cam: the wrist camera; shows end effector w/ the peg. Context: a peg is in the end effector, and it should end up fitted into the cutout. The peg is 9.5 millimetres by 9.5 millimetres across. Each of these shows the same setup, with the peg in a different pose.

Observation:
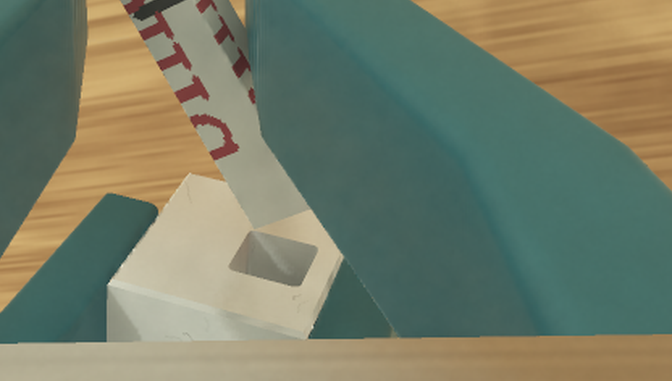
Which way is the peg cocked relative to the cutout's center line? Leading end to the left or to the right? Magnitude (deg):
33 deg right
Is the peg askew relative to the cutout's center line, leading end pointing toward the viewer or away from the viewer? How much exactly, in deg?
10 deg toward
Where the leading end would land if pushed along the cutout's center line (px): [287, 257]
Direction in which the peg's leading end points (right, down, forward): [0.50, 0.86, 0.14]

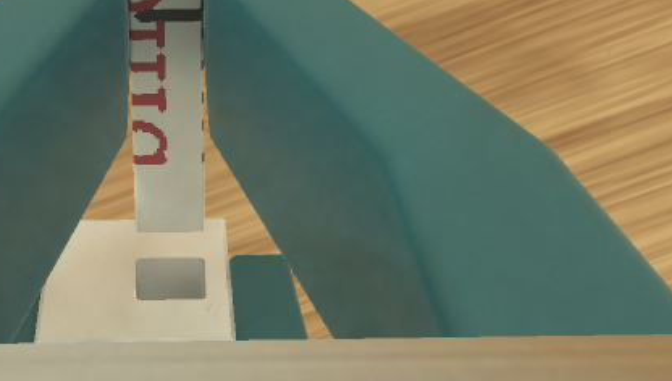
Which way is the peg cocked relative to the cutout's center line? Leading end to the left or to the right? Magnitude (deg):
0 deg
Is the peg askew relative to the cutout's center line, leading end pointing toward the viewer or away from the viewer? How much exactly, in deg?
0 deg
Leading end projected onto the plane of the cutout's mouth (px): [170, 278]
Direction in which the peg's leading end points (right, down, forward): [0.02, 0.92, 0.39]

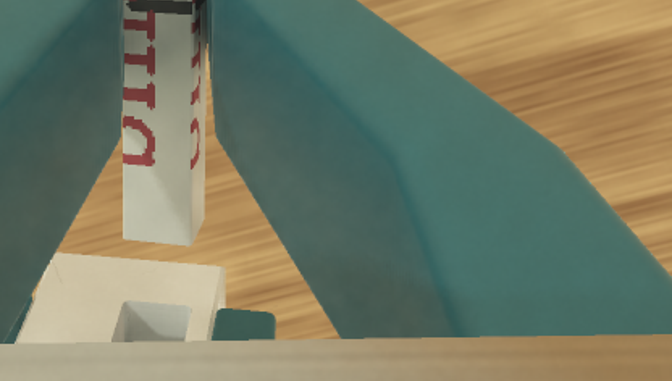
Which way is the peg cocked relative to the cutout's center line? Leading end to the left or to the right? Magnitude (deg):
1 deg left
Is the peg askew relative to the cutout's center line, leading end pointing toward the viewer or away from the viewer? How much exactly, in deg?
9 deg toward
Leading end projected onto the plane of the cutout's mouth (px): [166, 326]
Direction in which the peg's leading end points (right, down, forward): [0.00, 0.97, 0.25]

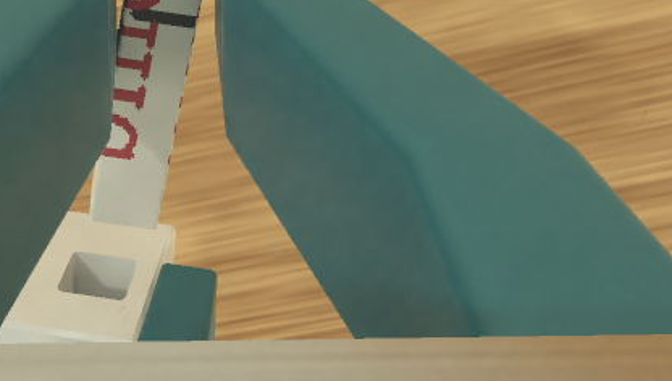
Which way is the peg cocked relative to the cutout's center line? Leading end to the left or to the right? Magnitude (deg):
8 deg left
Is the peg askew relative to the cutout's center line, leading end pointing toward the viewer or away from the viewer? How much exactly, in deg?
2 deg away
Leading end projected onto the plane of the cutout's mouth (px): [121, 286]
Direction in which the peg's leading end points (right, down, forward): [-0.16, 0.89, 0.42]

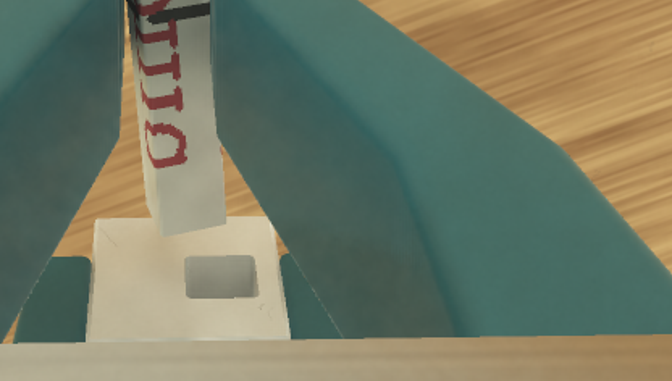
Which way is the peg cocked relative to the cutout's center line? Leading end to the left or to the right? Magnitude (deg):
4 deg right
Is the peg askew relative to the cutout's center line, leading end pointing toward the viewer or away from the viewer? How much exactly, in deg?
0 deg
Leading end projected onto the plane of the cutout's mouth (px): [186, 267]
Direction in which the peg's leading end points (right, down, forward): [0.09, 0.92, 0.38]

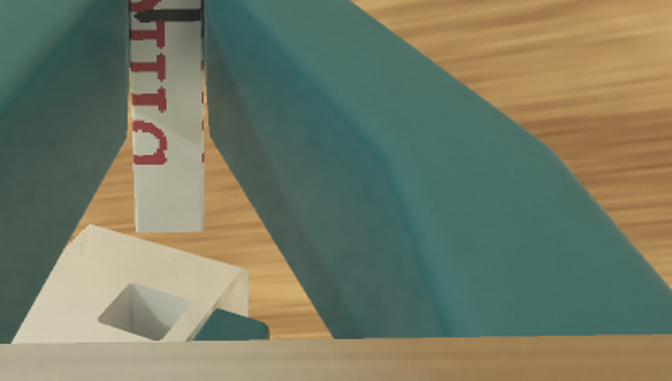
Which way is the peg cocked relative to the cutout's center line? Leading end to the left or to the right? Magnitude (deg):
0 deg
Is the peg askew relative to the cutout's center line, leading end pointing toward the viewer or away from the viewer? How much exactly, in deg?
0 deg
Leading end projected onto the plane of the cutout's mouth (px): [170, 283]
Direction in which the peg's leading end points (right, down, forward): [0.02, 0.92, 0.39]

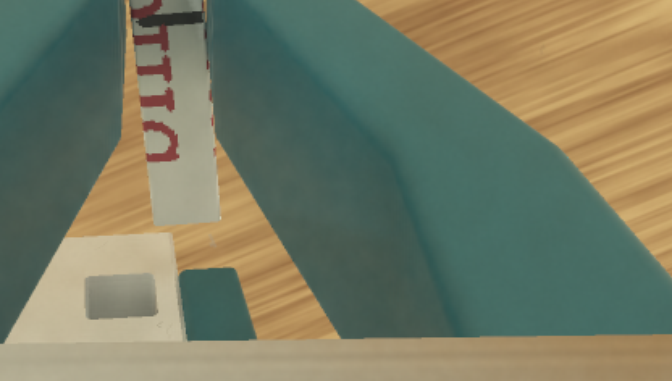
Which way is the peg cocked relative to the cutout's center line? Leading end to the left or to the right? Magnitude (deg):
4 deg right
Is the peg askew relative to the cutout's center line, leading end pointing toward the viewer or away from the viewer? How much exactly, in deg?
4 deg away
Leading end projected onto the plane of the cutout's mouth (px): [187, 272]
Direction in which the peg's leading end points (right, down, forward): [0.09, 0.88, 0.46]

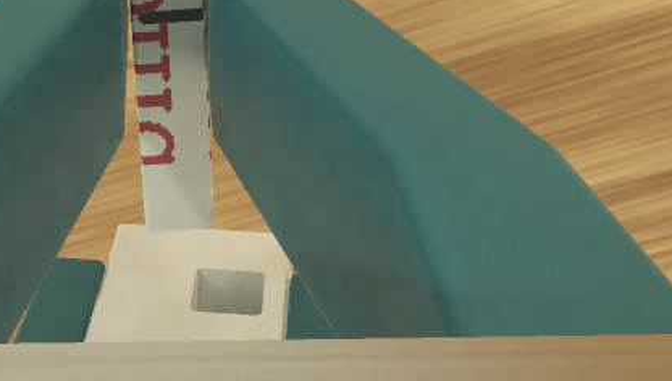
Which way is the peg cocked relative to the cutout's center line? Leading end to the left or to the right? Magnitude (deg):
2 deg right
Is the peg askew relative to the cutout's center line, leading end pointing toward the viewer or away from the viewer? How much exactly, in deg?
1 deg away
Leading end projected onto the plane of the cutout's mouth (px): [179, 282]
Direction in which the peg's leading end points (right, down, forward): [0.06, 0.91, 0.41]
